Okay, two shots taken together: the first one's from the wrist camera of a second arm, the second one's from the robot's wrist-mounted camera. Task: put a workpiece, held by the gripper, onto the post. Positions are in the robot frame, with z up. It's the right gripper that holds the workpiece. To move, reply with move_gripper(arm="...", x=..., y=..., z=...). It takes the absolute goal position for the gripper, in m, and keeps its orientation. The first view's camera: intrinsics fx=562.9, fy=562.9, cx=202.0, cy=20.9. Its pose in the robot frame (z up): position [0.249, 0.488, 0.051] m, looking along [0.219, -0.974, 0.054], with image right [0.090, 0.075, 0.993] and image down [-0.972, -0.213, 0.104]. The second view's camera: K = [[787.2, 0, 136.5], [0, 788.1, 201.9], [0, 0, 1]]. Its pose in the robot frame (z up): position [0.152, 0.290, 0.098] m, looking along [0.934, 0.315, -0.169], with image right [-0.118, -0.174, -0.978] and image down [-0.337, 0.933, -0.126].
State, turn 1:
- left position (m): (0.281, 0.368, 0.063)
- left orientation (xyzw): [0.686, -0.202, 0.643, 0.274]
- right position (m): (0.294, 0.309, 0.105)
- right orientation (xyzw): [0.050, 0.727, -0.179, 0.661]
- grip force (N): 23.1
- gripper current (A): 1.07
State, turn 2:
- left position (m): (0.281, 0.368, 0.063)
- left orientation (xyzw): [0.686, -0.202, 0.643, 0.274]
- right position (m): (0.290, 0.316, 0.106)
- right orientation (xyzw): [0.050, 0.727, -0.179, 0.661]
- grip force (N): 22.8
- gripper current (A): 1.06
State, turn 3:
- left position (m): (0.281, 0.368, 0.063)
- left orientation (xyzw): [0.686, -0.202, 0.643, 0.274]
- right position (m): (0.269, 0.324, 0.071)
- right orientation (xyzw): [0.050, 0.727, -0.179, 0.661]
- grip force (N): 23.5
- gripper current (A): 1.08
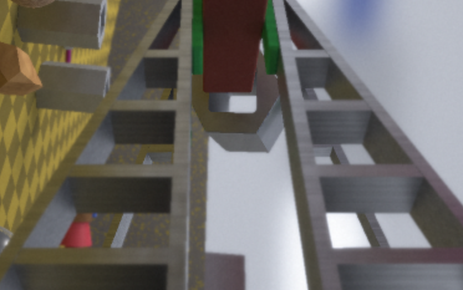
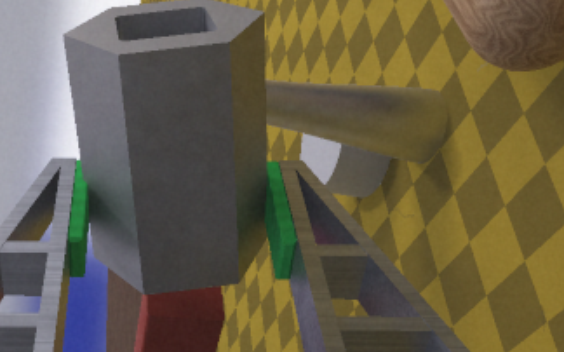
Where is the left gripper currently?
(0.281, 0.368, 0.063)
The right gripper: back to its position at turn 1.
move_gripper(arm="right", x=0.294, y=0.309, z=0.105)
